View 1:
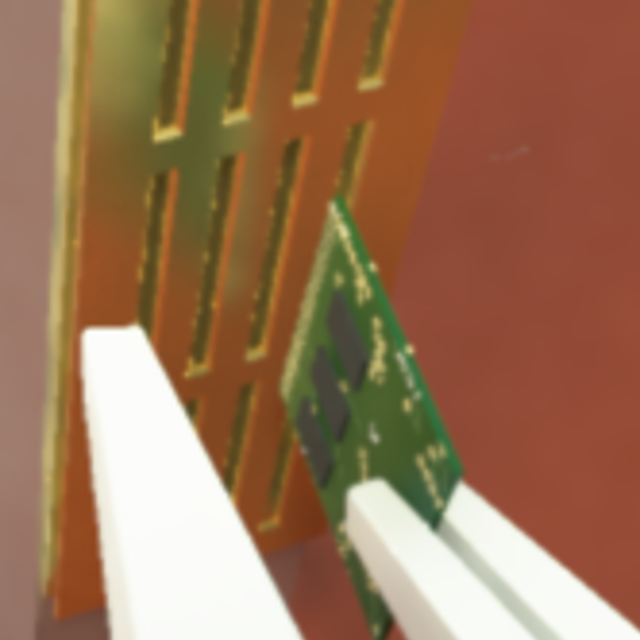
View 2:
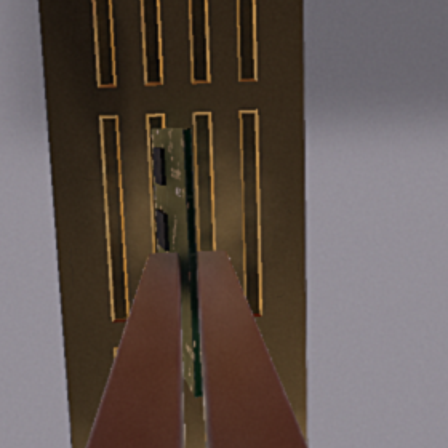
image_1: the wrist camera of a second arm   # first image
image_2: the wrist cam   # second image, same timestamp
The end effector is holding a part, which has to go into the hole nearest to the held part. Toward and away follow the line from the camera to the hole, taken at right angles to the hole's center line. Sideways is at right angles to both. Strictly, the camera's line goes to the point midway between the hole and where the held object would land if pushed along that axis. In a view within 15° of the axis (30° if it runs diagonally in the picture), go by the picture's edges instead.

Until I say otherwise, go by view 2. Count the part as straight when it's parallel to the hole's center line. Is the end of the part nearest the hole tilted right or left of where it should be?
left
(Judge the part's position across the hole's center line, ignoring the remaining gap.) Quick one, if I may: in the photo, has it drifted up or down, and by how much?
Down, 1.3 mm
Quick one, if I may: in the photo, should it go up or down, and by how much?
Up, 1.3 mm
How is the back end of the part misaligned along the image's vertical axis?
Tilted up
